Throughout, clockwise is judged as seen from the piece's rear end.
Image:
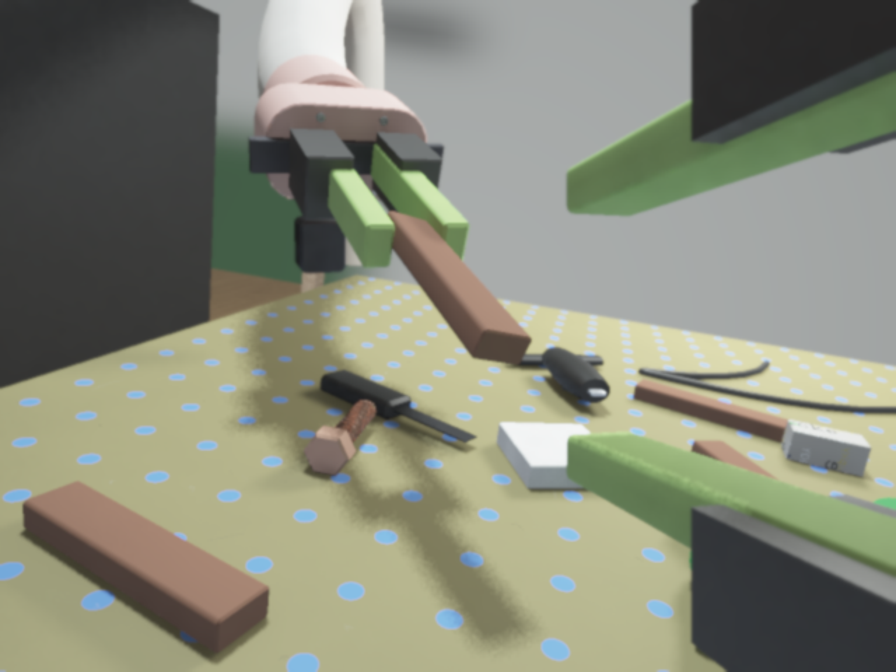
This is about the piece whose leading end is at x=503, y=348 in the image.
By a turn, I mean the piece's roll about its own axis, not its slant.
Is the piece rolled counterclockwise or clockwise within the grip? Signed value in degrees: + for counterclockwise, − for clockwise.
16
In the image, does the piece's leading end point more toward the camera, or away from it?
toward
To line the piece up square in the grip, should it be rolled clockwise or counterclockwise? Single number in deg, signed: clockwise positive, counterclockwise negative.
16
